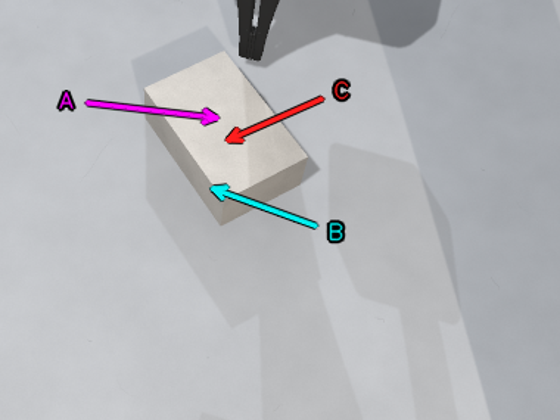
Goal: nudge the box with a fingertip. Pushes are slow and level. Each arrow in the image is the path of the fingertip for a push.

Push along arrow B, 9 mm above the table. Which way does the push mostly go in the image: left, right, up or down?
left

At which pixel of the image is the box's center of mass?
[222, 136]

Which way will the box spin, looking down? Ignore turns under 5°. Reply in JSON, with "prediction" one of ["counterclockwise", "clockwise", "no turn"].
{"prediction": "clockwise"}
